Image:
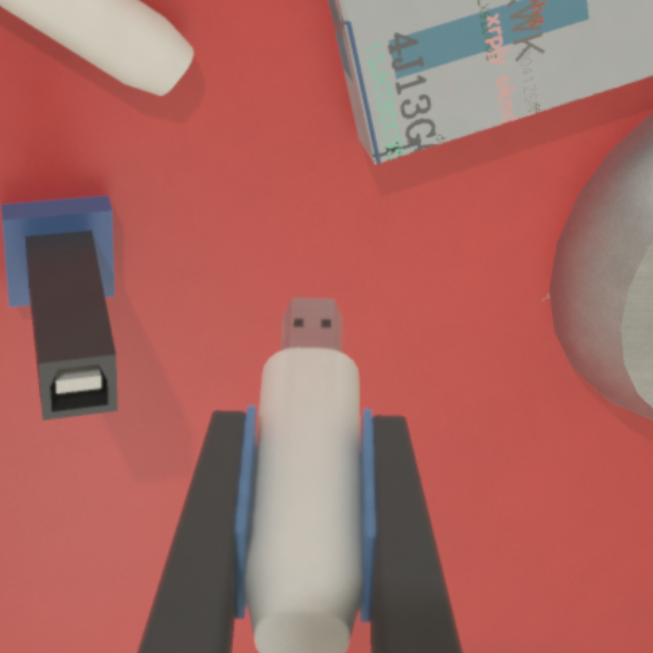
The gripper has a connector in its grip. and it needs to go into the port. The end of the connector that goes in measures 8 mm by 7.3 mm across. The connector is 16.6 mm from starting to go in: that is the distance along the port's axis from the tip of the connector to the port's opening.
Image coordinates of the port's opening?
[79, 387]
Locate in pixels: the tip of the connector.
[312, 319]
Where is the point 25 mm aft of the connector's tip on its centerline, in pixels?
[308, 448]
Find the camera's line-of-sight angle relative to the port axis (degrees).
38
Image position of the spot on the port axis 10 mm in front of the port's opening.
[85, 431]
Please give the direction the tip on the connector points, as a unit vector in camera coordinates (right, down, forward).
[0.00, -0.49, 0.87]
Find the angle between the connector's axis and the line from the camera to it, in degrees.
37
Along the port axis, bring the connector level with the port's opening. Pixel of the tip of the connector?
[284, 254]
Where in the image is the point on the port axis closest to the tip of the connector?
[90, 463]
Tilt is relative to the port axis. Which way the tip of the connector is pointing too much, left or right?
It points too much to the right.
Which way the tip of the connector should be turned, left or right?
It should be turned to the left.
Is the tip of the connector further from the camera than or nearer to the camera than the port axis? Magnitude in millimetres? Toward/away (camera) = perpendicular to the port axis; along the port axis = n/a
12 mm nearer
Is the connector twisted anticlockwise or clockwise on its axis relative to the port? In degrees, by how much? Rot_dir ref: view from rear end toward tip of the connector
1 degree anticlockwise
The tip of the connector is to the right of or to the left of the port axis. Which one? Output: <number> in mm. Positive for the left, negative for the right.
-34
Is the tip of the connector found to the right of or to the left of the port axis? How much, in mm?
34 mm right
